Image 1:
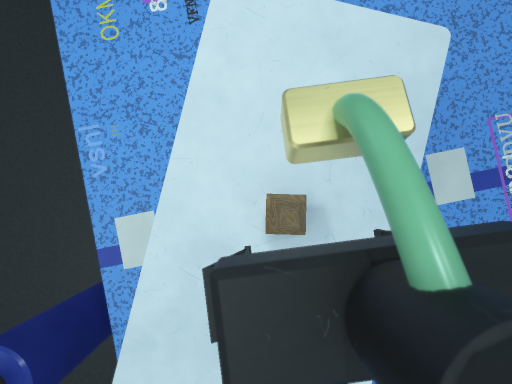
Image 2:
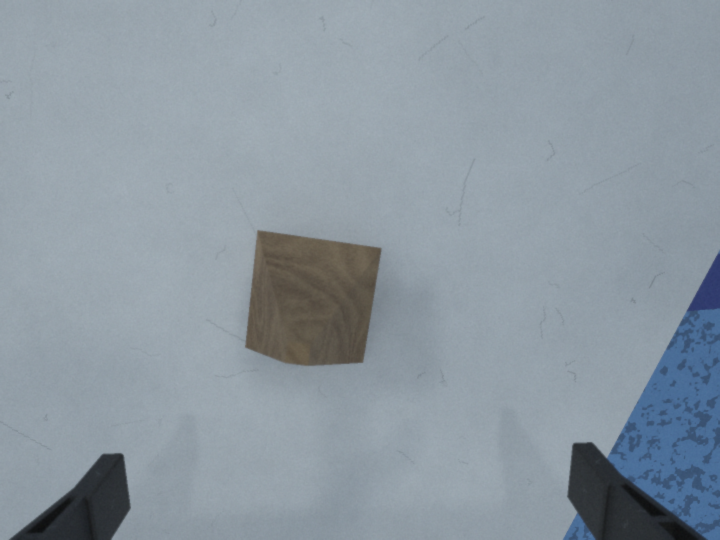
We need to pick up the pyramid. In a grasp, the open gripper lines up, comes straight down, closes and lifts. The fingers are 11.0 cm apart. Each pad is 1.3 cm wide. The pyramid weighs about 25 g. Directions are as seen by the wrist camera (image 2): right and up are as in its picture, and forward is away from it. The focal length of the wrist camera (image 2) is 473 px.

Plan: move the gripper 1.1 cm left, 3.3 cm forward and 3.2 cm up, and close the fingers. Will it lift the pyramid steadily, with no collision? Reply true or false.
true

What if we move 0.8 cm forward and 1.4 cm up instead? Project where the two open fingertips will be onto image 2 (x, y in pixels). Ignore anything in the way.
(142, 416) and (556, 407)

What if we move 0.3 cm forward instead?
(133, 476) and (564, 465)
